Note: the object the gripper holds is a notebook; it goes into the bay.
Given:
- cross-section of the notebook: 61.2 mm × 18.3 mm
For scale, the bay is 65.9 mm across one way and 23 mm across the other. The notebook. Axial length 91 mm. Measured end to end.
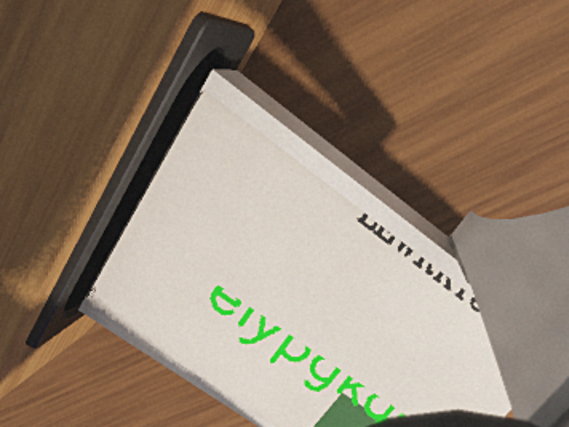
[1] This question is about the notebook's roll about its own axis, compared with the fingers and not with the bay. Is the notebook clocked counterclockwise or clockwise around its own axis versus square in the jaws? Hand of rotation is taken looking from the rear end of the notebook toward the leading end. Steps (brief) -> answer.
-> Across its leading end, its midline runs from (94, 300) to (224, 71)
Square in the fingers, that would run from (90, 303) to (227, 71)
So it's rolled about 4° counterclockwise
Answer: Counterclockwise

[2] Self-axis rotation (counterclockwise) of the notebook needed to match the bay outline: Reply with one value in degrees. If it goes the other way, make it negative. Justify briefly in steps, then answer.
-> Across its leading end, its midline runs from (94, 300) to (224, 71)
Matched to the bay, that would run from (94, 300) to (224, 71)
So it's rolled about 0°
Answer: 0

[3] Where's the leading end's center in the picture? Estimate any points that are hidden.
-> (153, 195)

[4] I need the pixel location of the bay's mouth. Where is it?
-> (145, 192)

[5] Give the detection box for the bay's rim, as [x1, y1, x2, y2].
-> [67, 51, 229, 313]

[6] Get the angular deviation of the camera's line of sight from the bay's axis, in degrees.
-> 77°

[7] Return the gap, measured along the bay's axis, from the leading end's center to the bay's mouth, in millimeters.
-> 1.2 mm

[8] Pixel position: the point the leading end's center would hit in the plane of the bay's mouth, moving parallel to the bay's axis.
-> (149, 192)
